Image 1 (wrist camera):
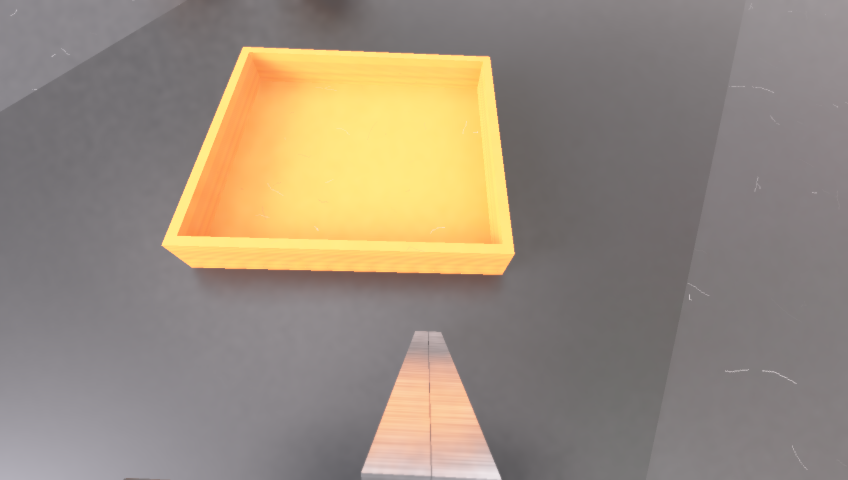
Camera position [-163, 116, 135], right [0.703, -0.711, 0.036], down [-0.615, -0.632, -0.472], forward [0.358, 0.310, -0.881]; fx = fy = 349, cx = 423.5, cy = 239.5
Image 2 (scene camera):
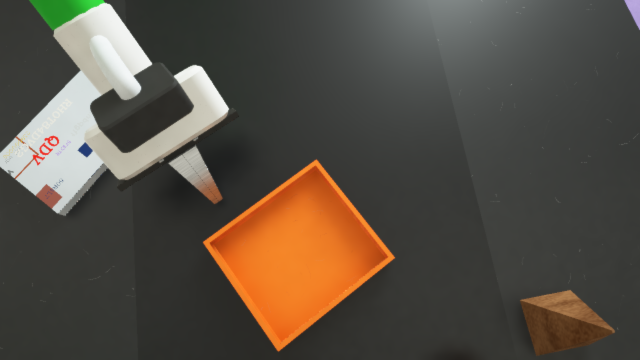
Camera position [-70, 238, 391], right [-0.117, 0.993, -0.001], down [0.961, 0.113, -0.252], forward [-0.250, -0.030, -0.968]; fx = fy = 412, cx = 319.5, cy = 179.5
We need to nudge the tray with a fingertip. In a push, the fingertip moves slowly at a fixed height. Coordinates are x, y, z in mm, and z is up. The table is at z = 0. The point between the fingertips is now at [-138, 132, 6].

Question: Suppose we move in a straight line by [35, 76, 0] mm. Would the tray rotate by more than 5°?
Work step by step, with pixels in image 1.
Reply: The push goes from [427, 336] to [364, 166].
In image 1, it goes mostly up.
The center of mass is at [360, 155].
The push's line passes through the center of mass.
Pushing up, through the center of mass, slides it with almost no turn.
Answer: No.

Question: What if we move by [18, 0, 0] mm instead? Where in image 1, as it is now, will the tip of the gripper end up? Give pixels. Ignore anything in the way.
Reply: [460, 303]

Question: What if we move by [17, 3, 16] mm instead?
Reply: [456, 284]
